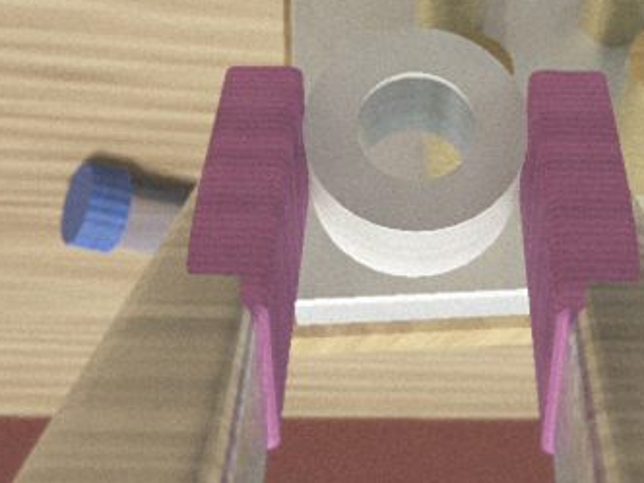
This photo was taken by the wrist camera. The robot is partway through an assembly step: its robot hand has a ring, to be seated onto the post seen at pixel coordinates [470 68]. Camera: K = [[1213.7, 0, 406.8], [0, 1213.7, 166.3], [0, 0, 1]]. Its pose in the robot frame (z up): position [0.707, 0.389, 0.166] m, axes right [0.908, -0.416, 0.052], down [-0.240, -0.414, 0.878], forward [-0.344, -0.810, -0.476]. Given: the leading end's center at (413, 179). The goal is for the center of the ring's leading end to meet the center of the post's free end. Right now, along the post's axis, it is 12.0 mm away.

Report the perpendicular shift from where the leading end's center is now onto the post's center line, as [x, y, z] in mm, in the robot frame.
[8.5, -3.9, -23.5]

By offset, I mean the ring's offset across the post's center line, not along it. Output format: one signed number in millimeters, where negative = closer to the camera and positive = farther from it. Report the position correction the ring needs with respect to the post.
24.5

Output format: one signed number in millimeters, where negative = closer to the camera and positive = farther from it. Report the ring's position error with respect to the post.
-24.5

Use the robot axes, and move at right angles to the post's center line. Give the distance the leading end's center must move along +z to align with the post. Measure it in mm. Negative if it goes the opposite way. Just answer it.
-23.5

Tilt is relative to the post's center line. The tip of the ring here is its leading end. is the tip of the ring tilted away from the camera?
yes

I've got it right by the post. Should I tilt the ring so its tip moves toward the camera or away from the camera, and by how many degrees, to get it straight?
Tip toward the camera, 5°

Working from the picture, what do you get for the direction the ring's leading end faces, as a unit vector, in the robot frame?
[-0.42, -0.90, -0.08]

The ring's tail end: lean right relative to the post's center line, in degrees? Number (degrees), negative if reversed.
+1

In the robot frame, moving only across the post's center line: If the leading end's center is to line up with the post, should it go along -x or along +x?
+x

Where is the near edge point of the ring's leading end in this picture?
(407, 276)

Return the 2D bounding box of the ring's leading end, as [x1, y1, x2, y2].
[311, 88, 515, 276]

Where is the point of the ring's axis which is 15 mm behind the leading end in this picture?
(415, 126)

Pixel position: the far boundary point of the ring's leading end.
(419, 88)

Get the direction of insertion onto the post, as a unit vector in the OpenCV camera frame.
[0.00, 0.48, 0.88]

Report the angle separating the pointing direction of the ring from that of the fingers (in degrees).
61°

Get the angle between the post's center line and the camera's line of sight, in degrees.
33°

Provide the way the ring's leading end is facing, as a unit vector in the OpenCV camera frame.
[-0.01, 0.40, 0.92]

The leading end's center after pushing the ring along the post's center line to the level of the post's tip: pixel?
(412, 222)

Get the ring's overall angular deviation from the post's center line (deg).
5°
